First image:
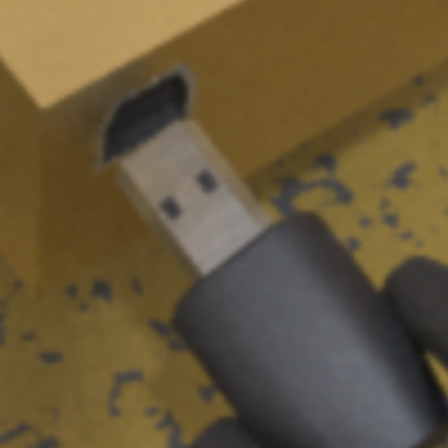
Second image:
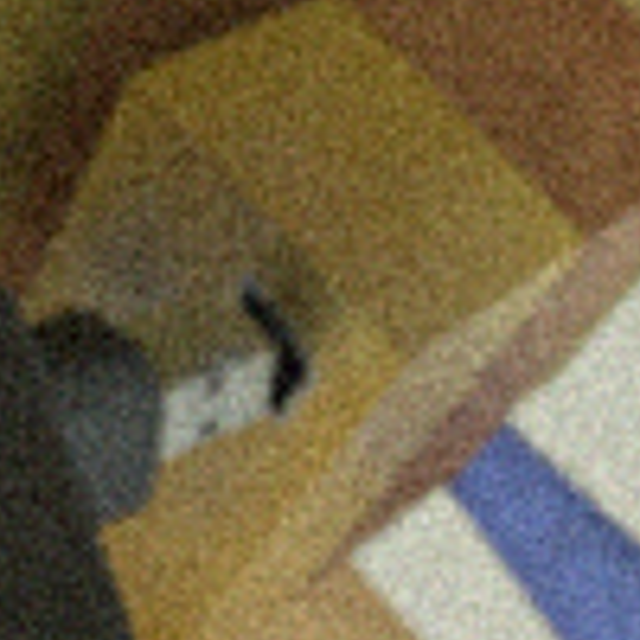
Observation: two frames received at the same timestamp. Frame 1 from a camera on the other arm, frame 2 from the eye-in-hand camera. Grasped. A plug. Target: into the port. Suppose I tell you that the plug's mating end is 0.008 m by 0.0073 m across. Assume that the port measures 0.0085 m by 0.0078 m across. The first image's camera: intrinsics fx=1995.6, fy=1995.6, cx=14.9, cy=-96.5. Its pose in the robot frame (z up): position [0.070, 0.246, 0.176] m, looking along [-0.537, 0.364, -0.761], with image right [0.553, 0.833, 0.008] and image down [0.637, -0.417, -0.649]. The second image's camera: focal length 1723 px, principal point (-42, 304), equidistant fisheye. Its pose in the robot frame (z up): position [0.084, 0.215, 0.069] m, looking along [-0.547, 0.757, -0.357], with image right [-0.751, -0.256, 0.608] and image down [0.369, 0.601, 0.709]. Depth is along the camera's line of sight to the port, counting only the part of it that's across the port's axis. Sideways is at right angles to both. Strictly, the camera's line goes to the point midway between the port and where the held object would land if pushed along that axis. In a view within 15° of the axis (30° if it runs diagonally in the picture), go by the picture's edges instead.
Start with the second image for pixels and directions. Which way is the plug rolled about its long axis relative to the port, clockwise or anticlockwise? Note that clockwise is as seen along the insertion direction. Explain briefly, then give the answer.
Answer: Across its leading end, its midline runs from (230, 402) to (244, 310)
Matched to the port, that would run from (217, 388) to (258, 324)
So it's rolled about 23° anticlockwise
Answer: anticlockwise

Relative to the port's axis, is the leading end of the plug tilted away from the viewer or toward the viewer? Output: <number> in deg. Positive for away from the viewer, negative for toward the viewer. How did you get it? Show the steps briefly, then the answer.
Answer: Leading end at (237, 357)
10 mm back along its center line: (132, 399)
If it were straight, that would be at (142, 413)
The difference has a component of 3.2 px away from the viewer
At about 8.65 px/mm, that's 3.2 / 8.65 = 0.4 mm
Its rear end leans asin(0.4 / 10) = 2° that way, so its leading end points toward the viewer
Answer: -2
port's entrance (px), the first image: (146, 114)
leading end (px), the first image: (155, 150)
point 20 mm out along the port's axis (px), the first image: (299, 295)
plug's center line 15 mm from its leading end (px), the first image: (266, 298)
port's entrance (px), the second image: (261, 355)
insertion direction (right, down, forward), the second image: [0.75, -0.37, 0.55]
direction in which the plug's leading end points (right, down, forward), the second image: [0.82, -0.28, 0.50]
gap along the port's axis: 3.0 mm
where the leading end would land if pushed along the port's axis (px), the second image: (264, 341)
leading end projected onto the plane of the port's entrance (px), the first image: (133, 124)

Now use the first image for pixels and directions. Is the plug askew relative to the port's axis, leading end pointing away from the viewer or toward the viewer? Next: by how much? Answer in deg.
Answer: 6° toward

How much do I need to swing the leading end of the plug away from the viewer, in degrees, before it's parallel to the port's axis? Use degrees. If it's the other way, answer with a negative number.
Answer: 6
